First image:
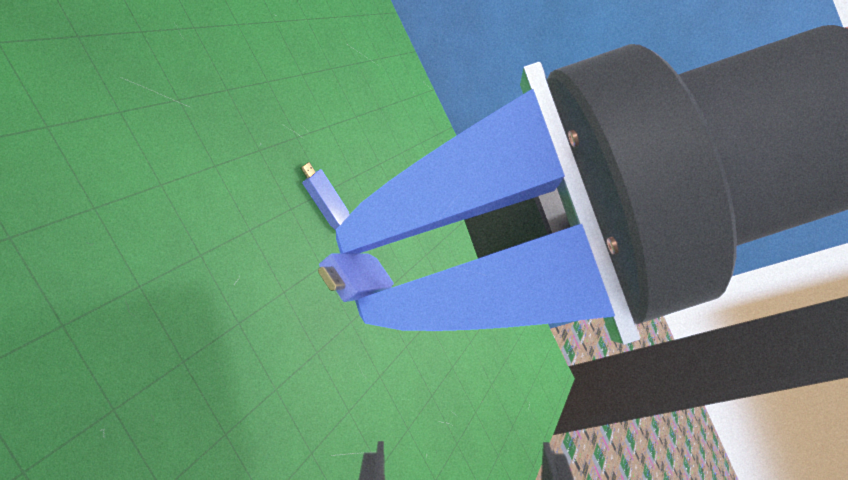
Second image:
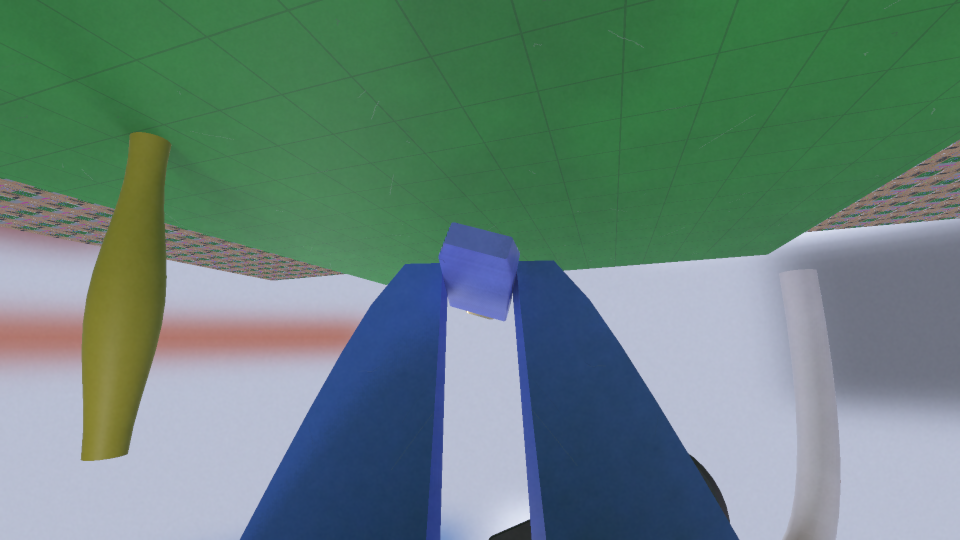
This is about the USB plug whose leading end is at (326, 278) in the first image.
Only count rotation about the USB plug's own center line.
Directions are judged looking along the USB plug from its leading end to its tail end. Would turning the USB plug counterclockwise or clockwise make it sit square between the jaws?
clockwise

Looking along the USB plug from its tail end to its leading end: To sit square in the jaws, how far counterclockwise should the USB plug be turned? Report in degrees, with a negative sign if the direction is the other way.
18

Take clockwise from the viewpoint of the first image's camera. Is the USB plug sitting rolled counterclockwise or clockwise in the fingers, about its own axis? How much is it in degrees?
counterclockwise, 18°

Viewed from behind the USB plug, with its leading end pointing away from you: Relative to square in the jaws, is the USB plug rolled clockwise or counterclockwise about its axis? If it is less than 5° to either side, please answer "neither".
clockwise
